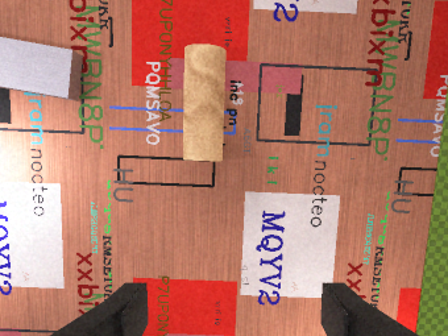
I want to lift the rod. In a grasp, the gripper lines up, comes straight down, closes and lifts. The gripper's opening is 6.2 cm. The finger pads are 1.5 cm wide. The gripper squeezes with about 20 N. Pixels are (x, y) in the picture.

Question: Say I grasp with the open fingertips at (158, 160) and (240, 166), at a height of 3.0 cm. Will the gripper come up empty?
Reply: Yes.
